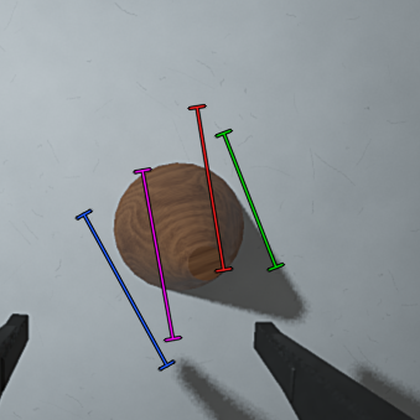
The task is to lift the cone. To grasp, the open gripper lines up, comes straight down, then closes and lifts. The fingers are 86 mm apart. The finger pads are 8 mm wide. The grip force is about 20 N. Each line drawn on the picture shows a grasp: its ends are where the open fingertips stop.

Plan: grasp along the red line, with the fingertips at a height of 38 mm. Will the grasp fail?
Yes.
